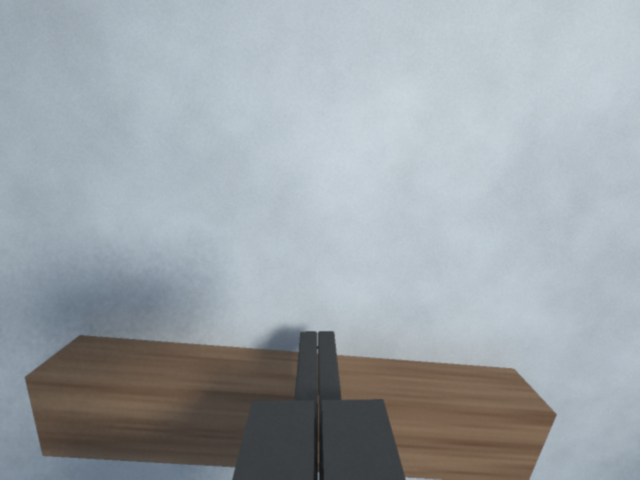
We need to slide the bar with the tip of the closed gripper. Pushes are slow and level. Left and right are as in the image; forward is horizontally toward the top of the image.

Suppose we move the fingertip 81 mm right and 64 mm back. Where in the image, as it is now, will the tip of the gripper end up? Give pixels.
(480, 449)

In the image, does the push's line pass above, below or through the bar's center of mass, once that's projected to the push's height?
Above it

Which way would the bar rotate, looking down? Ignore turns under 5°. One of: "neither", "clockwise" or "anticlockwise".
clockwise

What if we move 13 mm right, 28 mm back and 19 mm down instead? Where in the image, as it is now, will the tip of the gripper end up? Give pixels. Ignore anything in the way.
(343, 364)

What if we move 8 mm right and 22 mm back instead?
(335, 382)

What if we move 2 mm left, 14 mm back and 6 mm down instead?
(313, 358)
